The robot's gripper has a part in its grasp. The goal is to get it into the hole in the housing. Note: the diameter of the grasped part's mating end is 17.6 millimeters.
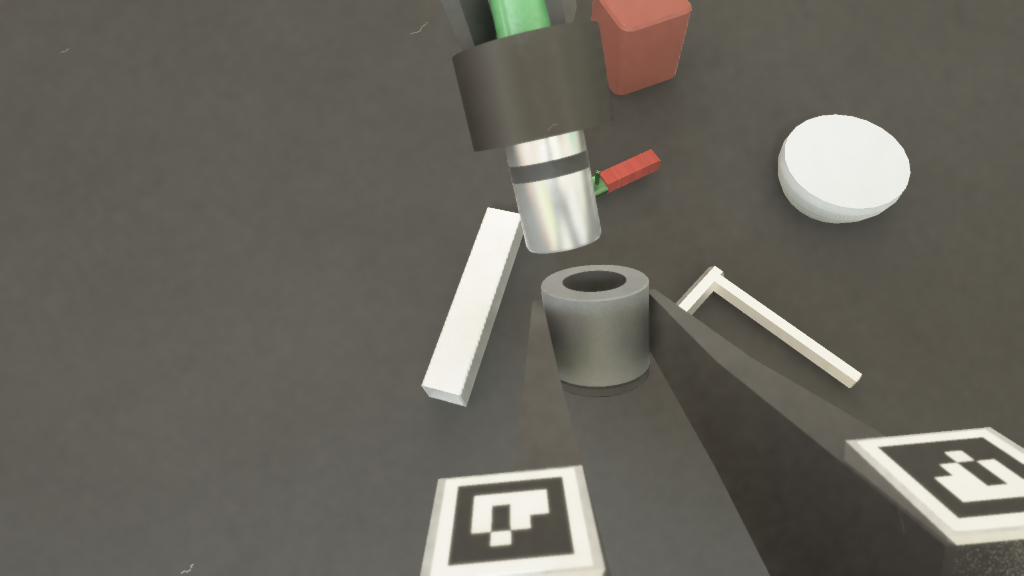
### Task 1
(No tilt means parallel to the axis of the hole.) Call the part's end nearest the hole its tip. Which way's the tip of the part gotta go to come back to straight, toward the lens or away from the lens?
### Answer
Away
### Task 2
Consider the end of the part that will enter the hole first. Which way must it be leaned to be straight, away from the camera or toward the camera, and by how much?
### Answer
Away from the camera, 1.7°
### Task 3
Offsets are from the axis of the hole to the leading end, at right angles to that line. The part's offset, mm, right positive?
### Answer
-7.0 mm
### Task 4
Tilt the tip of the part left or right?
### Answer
Left
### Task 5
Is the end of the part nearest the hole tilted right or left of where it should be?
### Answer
right
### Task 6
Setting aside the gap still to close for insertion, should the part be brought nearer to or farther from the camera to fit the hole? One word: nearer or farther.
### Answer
farther
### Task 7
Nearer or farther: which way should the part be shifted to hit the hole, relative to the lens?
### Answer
Farther
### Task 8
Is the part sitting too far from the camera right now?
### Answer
No
